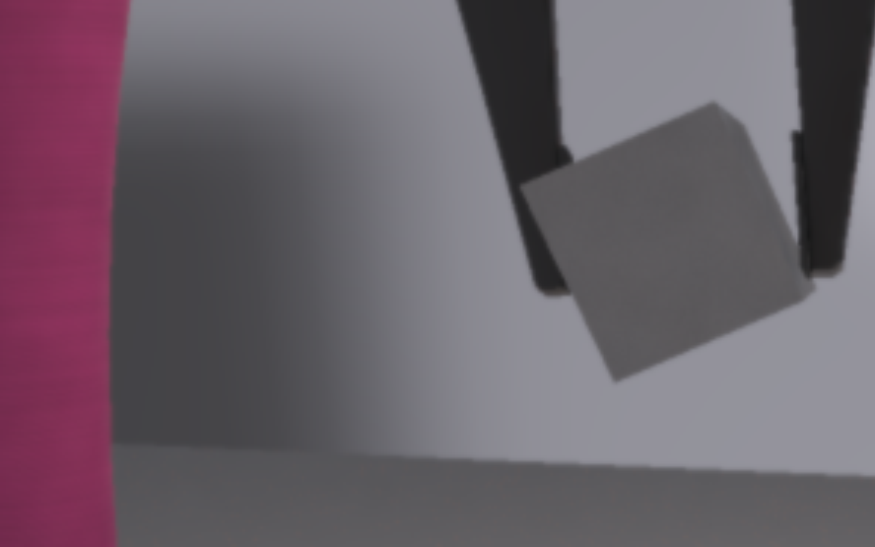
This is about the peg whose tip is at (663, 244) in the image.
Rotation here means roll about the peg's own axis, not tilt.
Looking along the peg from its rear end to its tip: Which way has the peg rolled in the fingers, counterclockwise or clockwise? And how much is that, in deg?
19° clockwise
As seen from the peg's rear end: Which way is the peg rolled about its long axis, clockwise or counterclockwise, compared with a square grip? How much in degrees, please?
19° clockwise
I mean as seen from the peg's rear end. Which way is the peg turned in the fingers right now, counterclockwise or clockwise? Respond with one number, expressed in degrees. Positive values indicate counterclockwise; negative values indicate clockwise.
-19
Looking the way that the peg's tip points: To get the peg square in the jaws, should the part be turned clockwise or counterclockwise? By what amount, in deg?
19° counterclockwise
